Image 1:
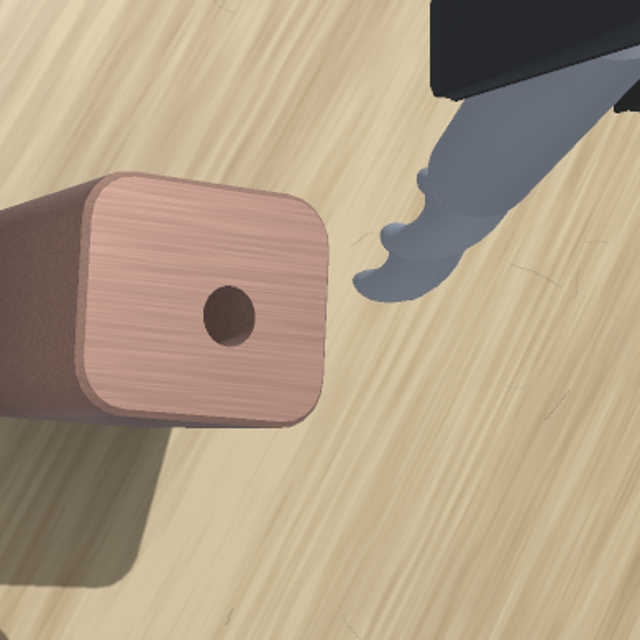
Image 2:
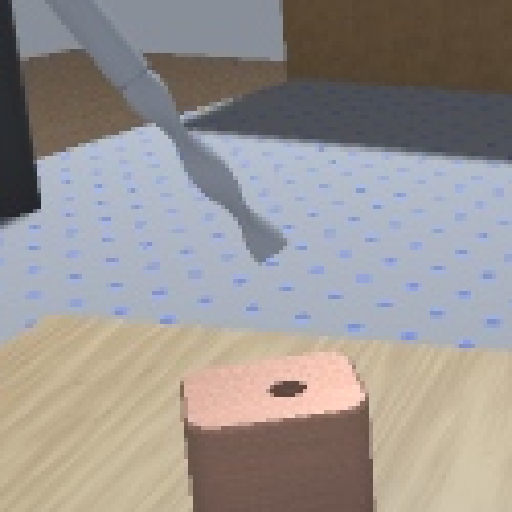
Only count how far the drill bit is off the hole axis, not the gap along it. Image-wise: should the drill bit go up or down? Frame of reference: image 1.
Down
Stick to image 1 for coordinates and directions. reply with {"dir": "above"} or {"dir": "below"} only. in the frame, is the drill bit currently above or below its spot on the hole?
{"dir": "above"}
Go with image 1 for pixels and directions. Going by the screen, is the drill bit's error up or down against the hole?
The error is up on the screen.
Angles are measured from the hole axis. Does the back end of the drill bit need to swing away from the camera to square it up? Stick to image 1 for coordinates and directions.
Yes
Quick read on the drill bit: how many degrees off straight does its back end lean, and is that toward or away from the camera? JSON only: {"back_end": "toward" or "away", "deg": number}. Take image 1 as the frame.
{"back_end": "toward", "deg": 31}
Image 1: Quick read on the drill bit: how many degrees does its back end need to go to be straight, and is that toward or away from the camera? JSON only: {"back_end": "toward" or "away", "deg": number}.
{"back_end": "away", "deg": 31}
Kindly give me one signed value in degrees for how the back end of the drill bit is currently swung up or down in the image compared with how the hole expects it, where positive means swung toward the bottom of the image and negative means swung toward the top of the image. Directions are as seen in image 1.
-10°
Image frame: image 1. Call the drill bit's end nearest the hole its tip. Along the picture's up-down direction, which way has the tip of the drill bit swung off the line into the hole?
Downward
